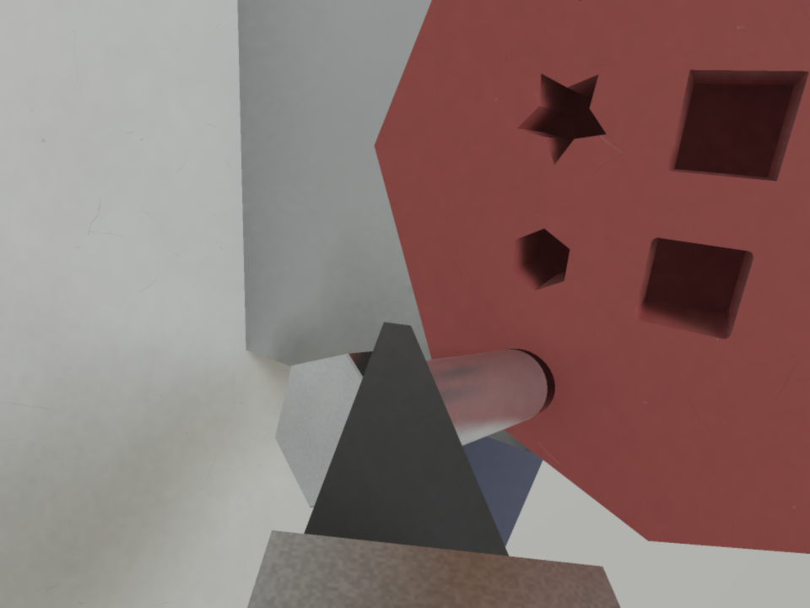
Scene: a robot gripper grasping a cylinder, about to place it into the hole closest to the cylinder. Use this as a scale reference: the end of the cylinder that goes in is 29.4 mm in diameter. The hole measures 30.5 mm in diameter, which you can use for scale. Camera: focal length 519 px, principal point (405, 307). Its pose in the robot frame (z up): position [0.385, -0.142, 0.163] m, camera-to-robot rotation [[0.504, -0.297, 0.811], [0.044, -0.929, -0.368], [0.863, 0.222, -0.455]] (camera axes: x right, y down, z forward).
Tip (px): (512, 385)
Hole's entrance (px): (519, 382)
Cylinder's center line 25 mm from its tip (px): (482, 393)
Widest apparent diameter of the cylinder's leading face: 73 px
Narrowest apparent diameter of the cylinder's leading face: 65 px
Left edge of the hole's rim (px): (486, 375)
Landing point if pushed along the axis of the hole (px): (521, 376)
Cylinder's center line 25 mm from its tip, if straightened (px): (490, 410)
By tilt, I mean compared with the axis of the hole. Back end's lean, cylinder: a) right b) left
b
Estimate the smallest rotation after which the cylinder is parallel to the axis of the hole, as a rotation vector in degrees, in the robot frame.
[1, 9, 12]
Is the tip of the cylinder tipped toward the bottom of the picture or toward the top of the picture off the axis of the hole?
Down
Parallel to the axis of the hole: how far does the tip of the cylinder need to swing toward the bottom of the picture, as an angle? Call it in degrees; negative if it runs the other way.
-13
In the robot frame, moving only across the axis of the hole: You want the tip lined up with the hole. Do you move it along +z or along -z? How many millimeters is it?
0.2 mm -z
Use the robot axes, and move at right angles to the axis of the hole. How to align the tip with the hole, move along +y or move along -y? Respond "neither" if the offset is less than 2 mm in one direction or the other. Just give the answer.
-y
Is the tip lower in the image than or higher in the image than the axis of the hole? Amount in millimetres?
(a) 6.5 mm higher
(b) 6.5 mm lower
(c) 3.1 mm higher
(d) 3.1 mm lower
c
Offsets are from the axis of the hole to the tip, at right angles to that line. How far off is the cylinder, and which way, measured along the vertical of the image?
3.1 mm toward the top
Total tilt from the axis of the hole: 15 degrees
